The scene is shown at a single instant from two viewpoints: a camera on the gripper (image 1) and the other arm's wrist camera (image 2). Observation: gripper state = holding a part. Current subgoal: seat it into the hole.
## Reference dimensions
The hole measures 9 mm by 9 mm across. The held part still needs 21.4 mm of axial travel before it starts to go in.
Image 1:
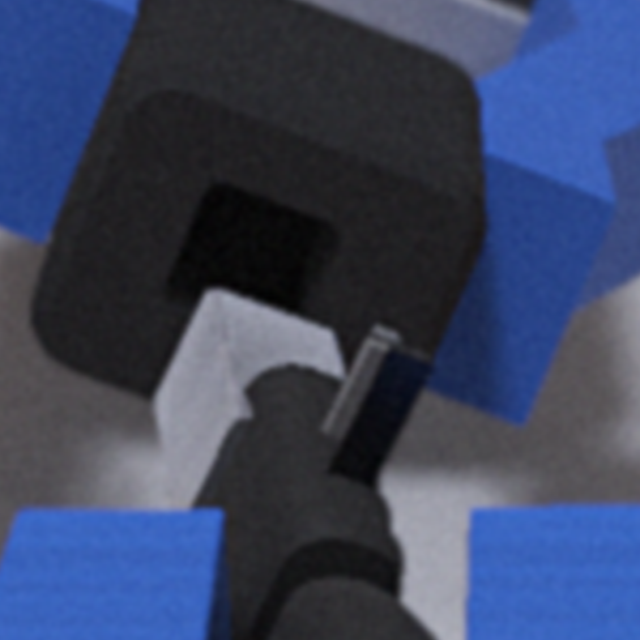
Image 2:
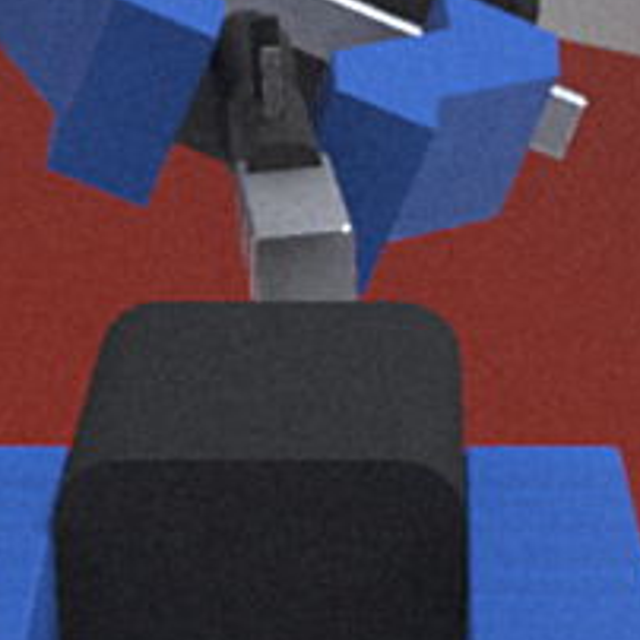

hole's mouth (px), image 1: (251, 266)
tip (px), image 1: (244, 368)
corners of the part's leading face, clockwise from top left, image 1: (208, 283), (338, 331), (279, 451), (150, 405)
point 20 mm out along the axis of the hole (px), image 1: (233, 392)
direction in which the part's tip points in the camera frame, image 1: [-0.18, -0.33, 0.93]
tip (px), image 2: (306, 278)
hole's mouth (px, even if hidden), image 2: (291, 428)
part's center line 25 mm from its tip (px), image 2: (273, 163)
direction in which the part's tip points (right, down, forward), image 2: [0.16, 0.33, -0.93]
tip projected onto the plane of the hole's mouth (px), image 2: (292, 400)
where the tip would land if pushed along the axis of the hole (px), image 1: (262, 235)
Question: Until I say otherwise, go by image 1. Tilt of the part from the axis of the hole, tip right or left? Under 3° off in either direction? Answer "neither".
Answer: left
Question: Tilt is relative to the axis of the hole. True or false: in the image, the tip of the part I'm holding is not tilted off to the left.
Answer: False
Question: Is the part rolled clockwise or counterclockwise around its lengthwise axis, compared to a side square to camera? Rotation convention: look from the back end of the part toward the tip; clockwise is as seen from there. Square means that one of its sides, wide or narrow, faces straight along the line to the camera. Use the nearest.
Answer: clockwise
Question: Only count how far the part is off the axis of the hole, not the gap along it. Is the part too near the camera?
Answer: Yes
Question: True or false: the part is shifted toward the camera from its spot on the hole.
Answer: True
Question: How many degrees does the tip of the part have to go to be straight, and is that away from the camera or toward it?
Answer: 2°, away from the camera
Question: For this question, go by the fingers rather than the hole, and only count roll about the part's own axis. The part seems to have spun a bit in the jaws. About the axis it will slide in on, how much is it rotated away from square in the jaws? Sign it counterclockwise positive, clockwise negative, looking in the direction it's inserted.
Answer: -27°
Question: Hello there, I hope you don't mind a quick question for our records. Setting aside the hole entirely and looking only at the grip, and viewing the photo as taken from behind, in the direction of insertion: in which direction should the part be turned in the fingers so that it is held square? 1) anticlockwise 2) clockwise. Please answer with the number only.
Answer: 1
